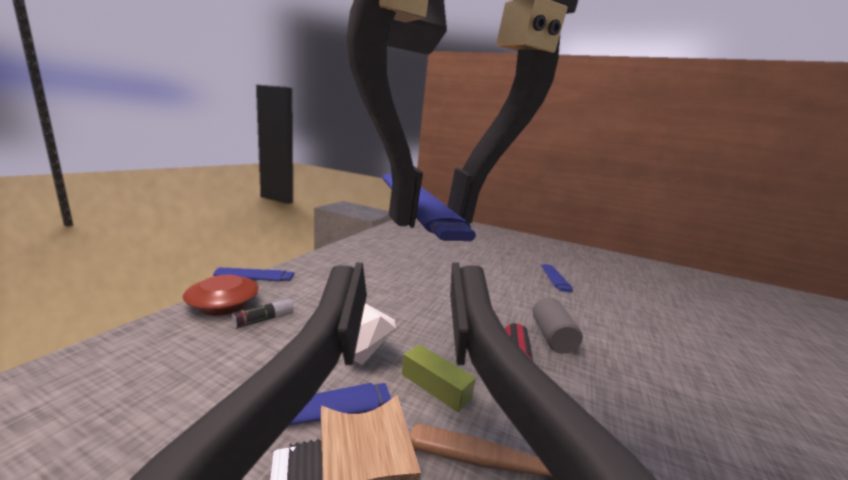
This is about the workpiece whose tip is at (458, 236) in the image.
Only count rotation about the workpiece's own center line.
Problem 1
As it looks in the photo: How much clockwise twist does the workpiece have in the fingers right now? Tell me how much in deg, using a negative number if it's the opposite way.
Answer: 3
